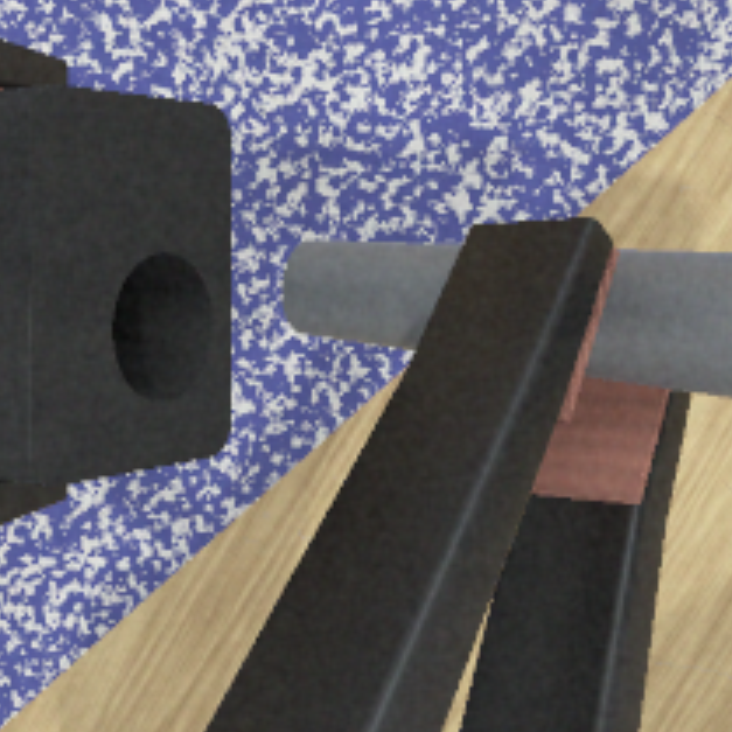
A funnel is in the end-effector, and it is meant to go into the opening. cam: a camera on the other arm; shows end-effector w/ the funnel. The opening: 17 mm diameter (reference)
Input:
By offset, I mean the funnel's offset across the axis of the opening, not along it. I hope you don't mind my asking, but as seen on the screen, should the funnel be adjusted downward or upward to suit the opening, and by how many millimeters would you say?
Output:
Downward, 5.3 mm

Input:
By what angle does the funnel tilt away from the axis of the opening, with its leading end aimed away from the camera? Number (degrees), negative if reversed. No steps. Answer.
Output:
-5

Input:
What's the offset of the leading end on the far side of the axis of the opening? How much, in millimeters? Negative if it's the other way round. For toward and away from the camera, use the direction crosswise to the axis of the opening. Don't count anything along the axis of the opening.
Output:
13.9

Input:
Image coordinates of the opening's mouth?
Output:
x=164, y=327

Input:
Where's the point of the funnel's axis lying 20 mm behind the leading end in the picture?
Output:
x=467, y=301

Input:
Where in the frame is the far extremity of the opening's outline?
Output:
x=212, y=328

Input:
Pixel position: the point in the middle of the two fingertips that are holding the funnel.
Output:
x=585, y=295

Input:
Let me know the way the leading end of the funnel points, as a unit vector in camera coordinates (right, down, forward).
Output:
[-0.78, -0.06, 0.62]

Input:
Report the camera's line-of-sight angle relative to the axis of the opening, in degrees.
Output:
48

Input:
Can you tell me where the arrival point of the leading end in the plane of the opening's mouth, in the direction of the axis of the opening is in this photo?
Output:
x=242, y=285

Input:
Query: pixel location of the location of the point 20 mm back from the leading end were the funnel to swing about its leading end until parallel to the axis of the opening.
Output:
x=461, y=291

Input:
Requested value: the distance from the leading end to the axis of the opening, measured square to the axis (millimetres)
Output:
14.9
